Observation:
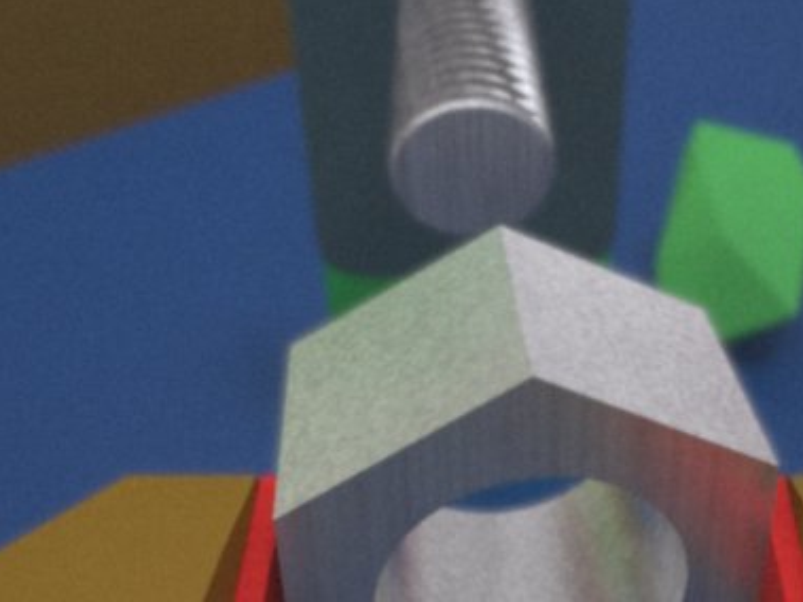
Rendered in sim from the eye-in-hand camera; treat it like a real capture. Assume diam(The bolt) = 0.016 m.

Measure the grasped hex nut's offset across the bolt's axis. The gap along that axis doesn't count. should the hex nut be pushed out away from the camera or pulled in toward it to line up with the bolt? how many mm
pushed out away from the camera, 3.2 mm
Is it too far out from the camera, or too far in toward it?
Too far in toward the camera, 3.2 mm.
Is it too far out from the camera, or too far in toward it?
Too far in toward the camera, 3.2 mm.
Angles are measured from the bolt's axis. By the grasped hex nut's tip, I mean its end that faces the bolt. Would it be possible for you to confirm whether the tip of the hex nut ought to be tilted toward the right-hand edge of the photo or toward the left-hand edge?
It ought to be tilted toward the right-hand edge.
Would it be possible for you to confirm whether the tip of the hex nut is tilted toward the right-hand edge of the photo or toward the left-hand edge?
It is tilted toward the left-hand edge.
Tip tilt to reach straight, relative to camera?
6° toward the camera.
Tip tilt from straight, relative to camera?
6° away from the camera.
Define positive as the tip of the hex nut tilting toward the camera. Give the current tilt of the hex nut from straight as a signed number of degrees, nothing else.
-6
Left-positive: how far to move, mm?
1.2 mm
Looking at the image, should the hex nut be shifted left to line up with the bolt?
Yes
